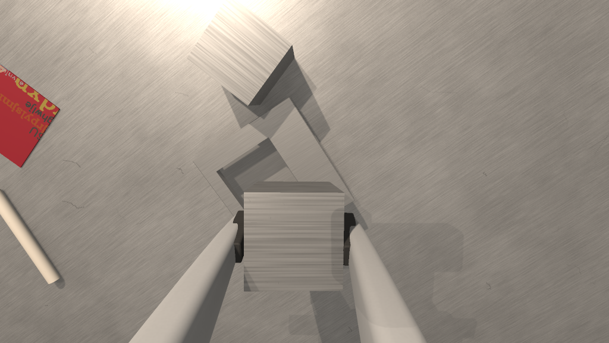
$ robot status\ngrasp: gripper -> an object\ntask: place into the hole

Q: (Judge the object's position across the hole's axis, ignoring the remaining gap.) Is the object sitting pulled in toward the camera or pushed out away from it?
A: Pushed out away from the camera, 5.9 mm.
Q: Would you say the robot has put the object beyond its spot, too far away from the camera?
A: Yes
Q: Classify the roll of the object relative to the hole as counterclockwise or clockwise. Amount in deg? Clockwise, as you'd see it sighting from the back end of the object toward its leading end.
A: 34° clockwise
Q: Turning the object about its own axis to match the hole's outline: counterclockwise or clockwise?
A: counterclockwise
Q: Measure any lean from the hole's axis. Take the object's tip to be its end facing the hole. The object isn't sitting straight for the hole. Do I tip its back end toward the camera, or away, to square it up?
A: Away
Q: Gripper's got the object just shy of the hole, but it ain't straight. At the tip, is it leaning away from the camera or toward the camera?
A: Away
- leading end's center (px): (293, 217)
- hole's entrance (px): (260, 180)
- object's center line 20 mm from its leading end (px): (293, 225)
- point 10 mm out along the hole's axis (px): (257, 184)
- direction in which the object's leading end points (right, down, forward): [-0.04, -0.06, 1.00]
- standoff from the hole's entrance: 29.7 mm
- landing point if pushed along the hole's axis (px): (295, 199)
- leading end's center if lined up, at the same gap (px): (252, 194)
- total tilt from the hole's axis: 10°
